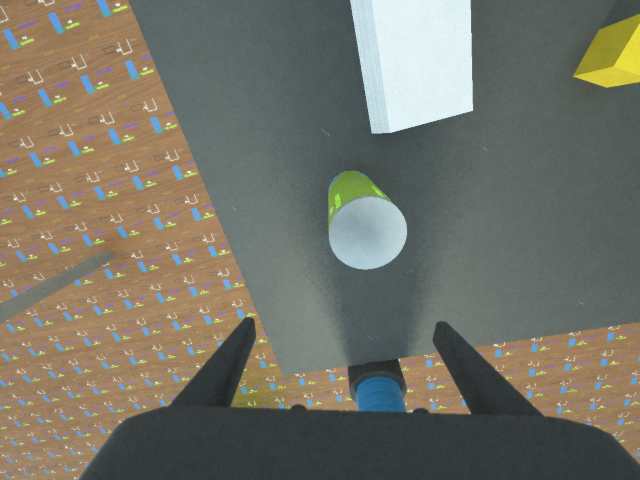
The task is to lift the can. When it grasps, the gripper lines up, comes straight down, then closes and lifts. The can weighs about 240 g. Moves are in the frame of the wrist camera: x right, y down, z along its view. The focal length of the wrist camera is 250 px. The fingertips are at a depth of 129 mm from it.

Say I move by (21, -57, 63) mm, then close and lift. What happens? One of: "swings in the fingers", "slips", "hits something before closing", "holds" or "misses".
holds

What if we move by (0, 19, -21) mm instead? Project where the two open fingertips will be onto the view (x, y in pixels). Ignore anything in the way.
(242, 389) and (457, 395)

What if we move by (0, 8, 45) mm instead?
(272, 316) and (404, 319)

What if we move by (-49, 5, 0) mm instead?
(160, 336) and (338, 340)

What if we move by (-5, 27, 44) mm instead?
(264, 344) and (397, 347)

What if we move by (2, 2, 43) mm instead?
(274, 308) and (408, 311)

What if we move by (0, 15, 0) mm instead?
(255, 356) and (434, 360)

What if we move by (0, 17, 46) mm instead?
(272, 328) and (404, 331)

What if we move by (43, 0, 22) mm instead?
(335, 315) and (489, 318)
